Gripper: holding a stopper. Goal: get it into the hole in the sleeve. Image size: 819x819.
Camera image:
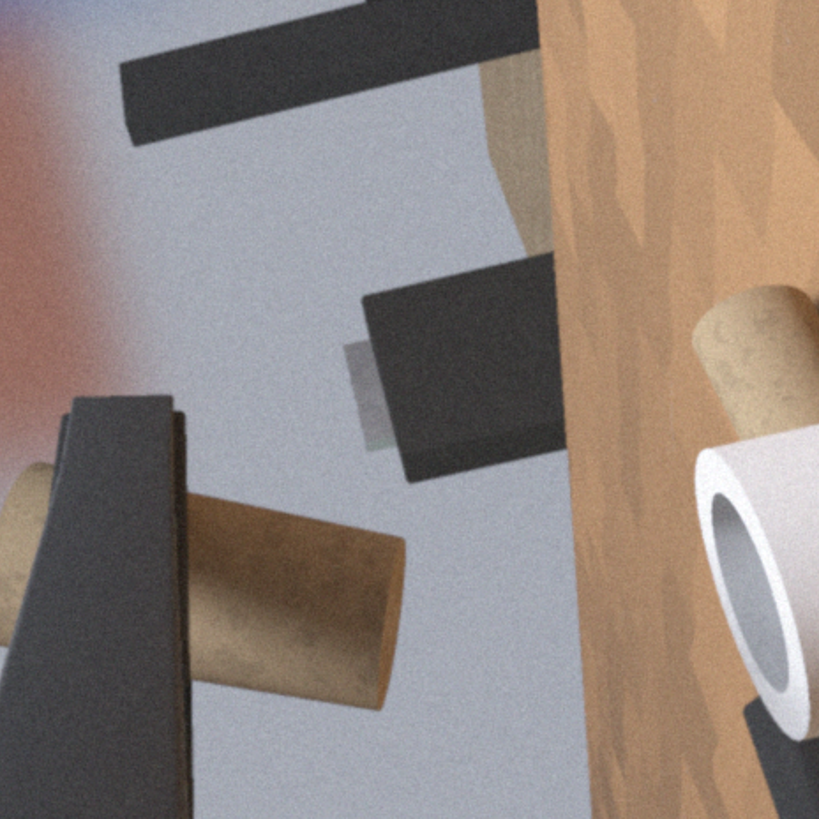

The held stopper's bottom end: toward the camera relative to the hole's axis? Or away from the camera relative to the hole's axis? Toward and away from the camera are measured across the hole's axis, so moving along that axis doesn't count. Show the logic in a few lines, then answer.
Tip at (392, 623), hole at (747, 590)
Gap along the axis ≈ 38.8 mm
Pushed straight in, it lands at (728, 550)
Its miss has a component of 5.9 px away from the camera
Scale that way ≈ 2.0 px/mm
Offset = 5.9 / 2.0 = 3.0 mm
Final answer: away

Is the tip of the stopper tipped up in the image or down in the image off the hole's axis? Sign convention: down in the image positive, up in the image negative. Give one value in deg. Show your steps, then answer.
Tip at (392, 623)
30 mm back along its center line: (144, 576)
If it were straight, that would be at (139, 677)
The difference has a component of 99.1 px up in the image
At about 8.83 px/mm, that's 99.1 / 8.83 = 11.2 mm
Its back end leans asin(11.2 / 30) = 22° that way, so its tip points down in the image
Final answer: 22

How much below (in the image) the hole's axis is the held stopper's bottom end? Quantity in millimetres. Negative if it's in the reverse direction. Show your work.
Tip at (392, 623), hole at (747, 590)
Gap along the axis ≈ 38.8 mm
Pushed straight in, it lands at (728, 550)
Its miss has a component of 42.9 px up in the image
Scale that way ≈ 9.59 px/mm
Offset = 42.9 / 9.59 = 4.5 mm
Final answer: -4.5

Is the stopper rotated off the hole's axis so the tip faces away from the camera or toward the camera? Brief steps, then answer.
If it were straight, the stopper would be seen about 91° from end-on
It's seen about 95° from end-on
Its back end leans 95 - 91 = 4° away from the camera, so its tip points toward the camera
Final answer: toward
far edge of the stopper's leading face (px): (399, 625)
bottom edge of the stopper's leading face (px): (380, 711)
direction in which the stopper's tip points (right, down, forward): [0.96, 0.11, -0.26]
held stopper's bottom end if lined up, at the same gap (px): (401, 664)
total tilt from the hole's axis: 22 deg
